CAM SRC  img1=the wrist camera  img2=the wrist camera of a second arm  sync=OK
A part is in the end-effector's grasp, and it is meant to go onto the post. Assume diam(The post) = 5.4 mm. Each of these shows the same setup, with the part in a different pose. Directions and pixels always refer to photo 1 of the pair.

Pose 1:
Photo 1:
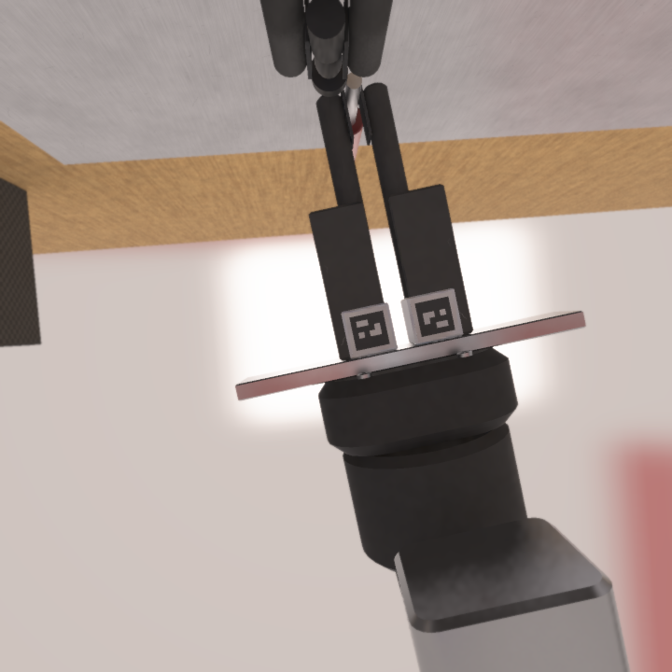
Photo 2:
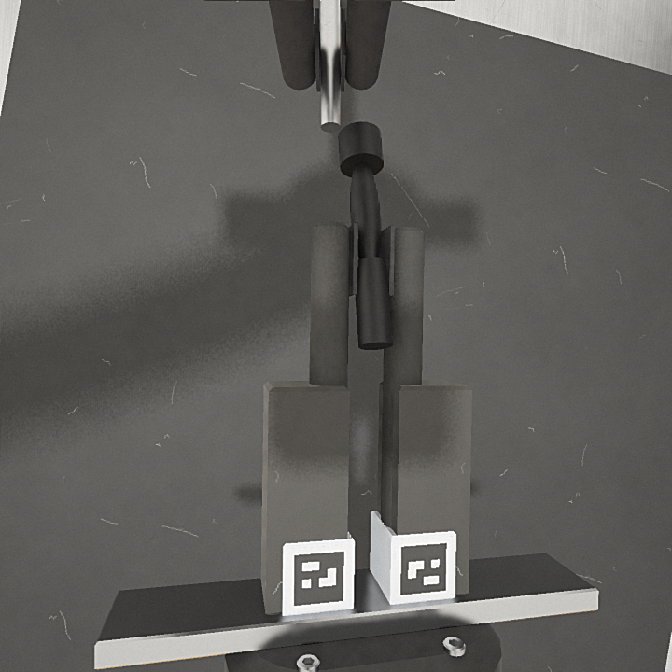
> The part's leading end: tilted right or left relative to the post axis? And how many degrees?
0°
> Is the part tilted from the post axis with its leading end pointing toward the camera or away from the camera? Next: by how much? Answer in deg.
Away, 9°
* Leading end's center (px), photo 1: (329, 77)
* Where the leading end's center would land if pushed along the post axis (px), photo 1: (329, 78)

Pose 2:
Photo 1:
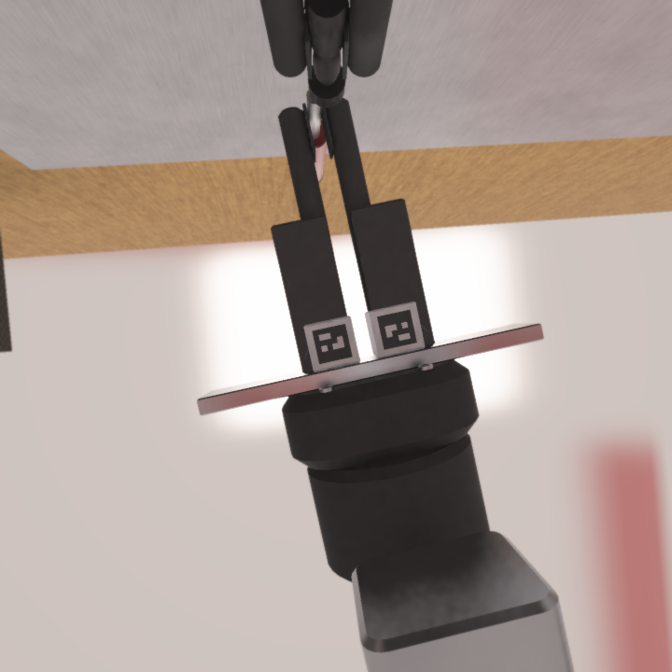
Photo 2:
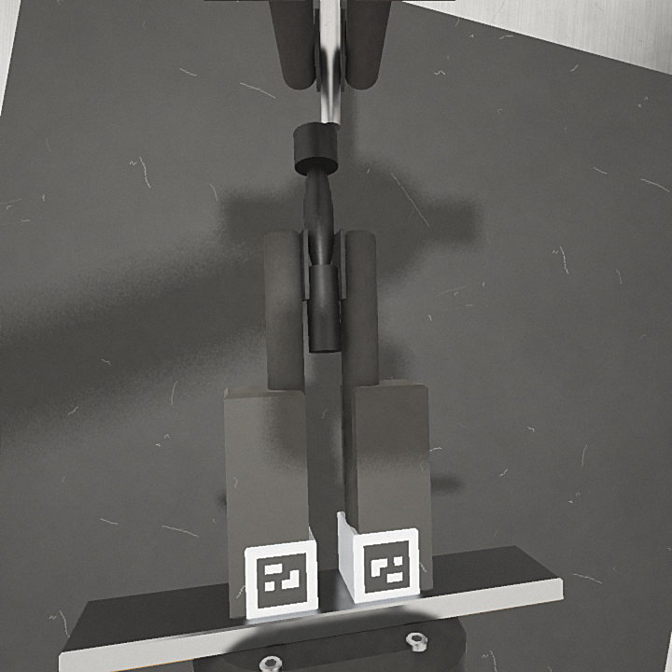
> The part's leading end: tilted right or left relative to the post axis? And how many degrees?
Right, 2°
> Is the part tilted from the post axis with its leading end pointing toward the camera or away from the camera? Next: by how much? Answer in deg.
Away, 3°
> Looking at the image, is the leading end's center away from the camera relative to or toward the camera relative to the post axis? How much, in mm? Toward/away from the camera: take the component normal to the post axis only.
Away, 1.9 mm
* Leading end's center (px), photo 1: (326, 89)
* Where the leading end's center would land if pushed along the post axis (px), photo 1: (326, 90)

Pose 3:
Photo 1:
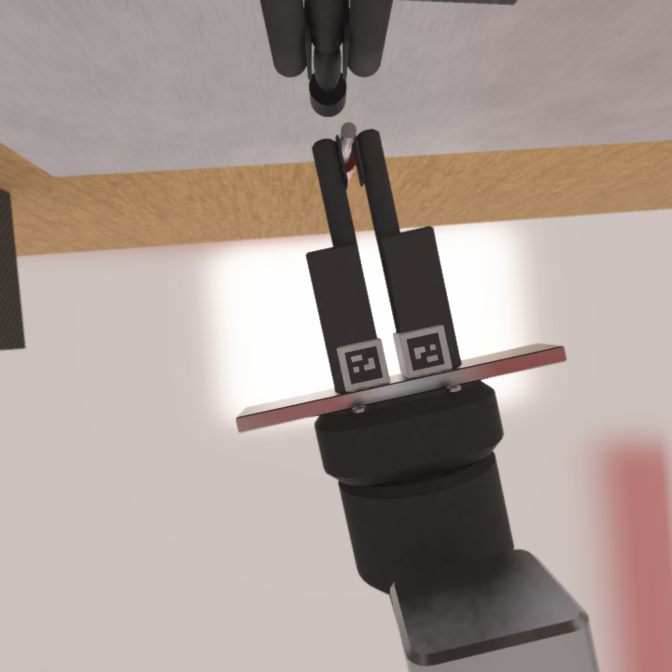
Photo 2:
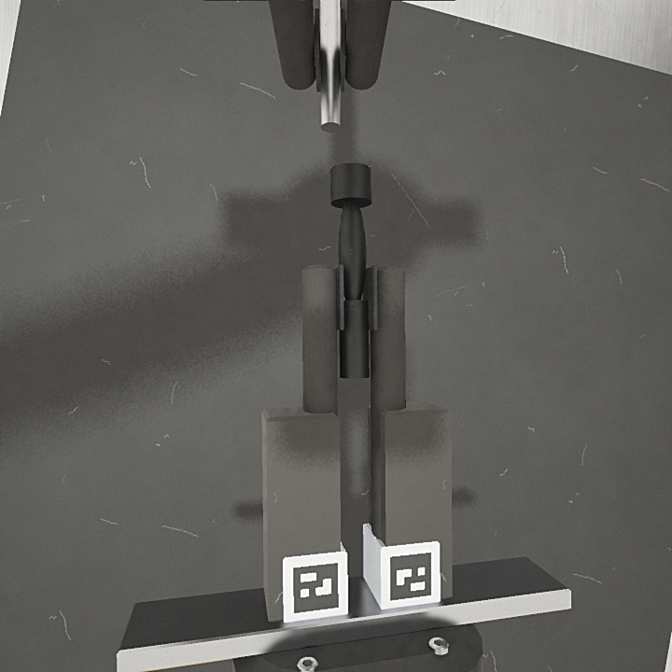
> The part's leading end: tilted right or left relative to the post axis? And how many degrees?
Right, 2°
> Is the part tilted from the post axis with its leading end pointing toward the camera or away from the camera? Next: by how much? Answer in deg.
Toward, 4°
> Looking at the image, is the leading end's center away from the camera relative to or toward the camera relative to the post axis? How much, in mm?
Away, 6.3 mm
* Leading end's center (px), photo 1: (327, 99)
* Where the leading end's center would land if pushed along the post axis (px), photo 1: (327, 107)

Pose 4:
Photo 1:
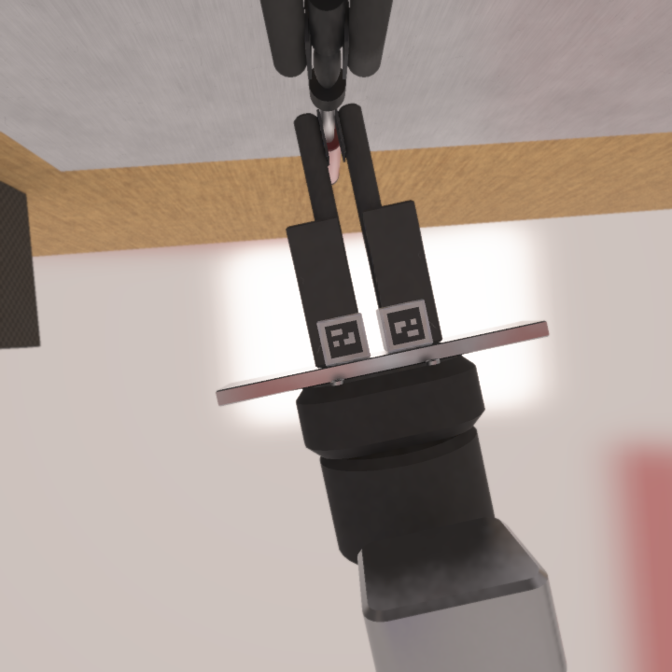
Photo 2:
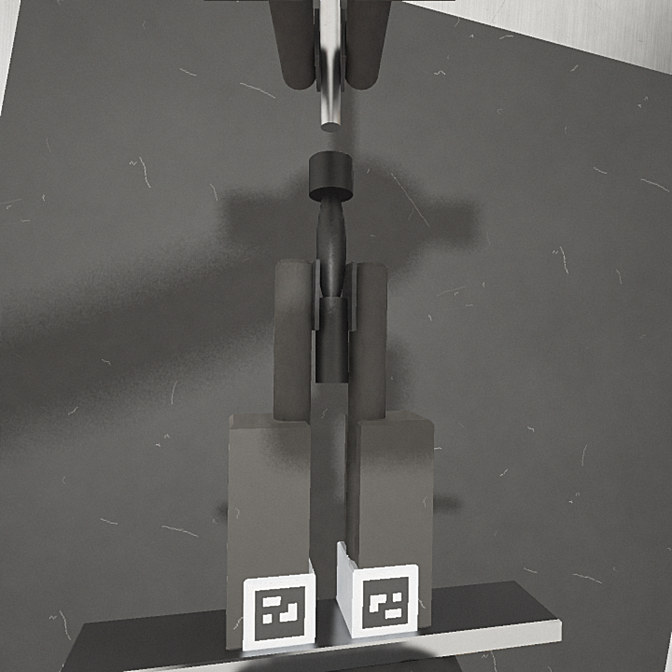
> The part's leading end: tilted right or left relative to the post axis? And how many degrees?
0°
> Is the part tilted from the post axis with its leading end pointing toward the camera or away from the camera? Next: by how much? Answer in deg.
0°
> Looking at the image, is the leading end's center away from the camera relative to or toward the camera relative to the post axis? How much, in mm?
0.0 mm
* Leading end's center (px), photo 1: (327, 93)
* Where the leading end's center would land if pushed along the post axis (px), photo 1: (327, 102)

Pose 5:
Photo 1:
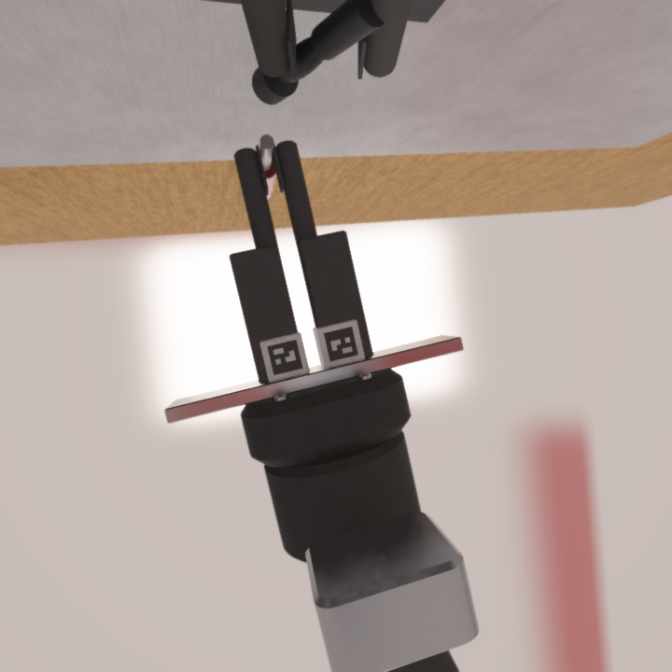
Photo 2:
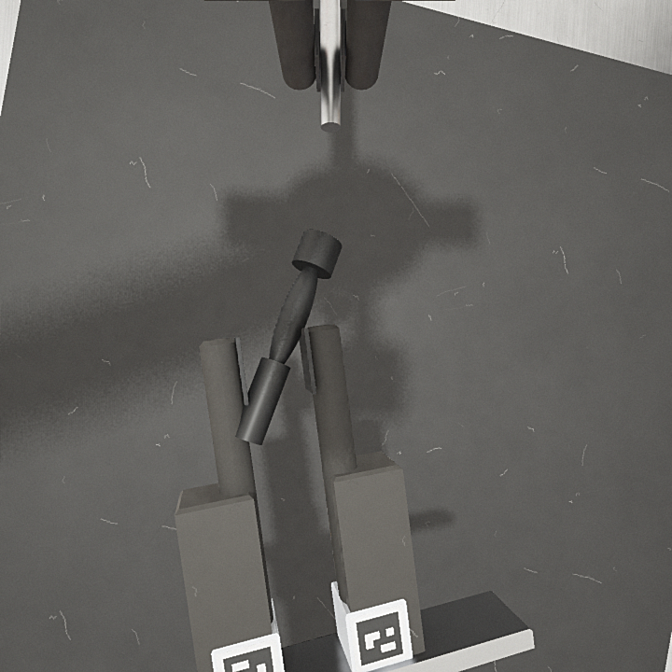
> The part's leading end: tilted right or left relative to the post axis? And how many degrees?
Left, 21°
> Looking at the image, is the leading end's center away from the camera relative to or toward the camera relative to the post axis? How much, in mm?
Away, 10.6 mm
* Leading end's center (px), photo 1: (268, 85)
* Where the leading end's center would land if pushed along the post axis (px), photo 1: (266, 112)
